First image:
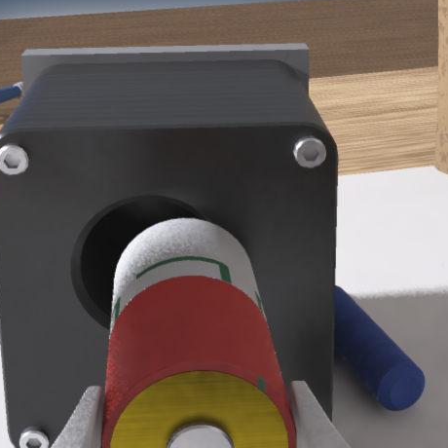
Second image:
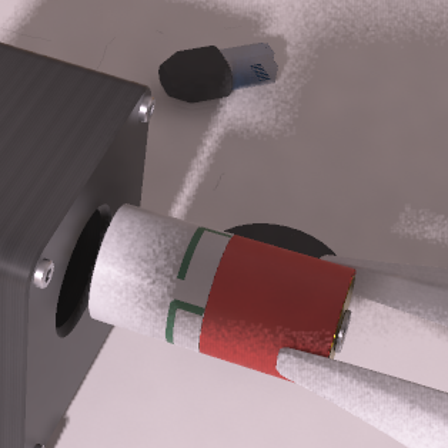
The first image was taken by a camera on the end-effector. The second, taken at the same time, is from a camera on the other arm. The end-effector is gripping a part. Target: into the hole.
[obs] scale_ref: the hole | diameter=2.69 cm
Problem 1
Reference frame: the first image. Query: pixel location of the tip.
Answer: (184, 282)
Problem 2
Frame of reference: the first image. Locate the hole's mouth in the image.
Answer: (150, 269)
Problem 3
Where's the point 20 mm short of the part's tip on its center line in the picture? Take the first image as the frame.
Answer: (189, 336)
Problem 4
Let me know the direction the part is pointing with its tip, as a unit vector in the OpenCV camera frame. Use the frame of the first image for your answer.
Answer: [-0.06, -0.23, 0.97]
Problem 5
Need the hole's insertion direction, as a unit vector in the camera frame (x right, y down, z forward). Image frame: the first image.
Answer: [-0.03, -0.25, 0.97]
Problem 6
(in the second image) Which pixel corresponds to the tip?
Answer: (108, 260)
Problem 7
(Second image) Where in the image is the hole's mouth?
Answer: (84, 271)
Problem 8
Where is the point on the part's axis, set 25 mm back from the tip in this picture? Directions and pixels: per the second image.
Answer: (221, 294)
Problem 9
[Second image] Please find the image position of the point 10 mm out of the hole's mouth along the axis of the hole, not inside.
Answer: (127, 286)
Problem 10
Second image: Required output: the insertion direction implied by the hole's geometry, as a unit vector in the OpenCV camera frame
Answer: [-0.89, -0.29, 0.34]
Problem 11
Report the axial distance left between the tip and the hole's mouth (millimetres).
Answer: 3
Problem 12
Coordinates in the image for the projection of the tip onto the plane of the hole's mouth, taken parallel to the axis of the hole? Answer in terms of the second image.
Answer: (95, 255)
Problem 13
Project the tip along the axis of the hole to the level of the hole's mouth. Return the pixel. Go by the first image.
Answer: (184, 275)
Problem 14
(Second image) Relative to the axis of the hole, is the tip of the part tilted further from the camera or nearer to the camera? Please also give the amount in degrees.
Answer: 1° nearer
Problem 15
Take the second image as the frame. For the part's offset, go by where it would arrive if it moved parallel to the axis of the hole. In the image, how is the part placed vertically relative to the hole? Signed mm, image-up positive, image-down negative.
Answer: +4 mm
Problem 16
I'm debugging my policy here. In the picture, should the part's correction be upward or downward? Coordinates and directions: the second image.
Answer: Downward
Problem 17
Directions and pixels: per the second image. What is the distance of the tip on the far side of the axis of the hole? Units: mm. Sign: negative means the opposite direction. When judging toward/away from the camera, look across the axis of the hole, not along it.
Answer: 5
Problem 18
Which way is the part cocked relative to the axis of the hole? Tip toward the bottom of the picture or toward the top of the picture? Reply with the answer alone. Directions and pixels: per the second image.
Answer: down
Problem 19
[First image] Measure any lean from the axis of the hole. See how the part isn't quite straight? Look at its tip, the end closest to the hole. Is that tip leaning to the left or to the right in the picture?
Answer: Left
